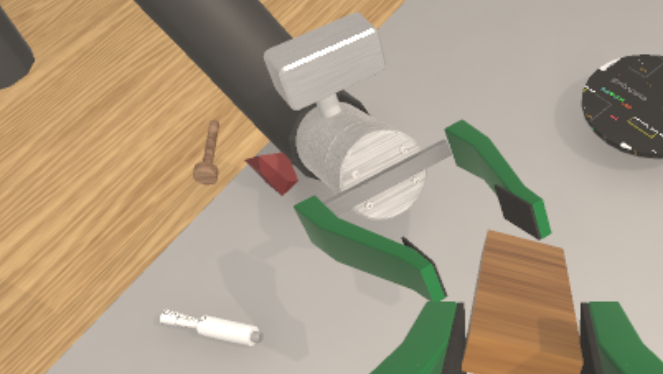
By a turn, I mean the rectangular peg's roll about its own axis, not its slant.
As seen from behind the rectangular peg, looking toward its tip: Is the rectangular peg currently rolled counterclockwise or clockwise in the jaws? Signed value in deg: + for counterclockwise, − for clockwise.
-15
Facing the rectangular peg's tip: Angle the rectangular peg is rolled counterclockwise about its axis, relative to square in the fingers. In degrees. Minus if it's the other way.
15
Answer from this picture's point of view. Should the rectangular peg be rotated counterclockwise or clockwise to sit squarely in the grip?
Counterclockwise
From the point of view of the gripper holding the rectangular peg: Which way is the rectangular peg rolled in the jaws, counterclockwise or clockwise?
Clockwise
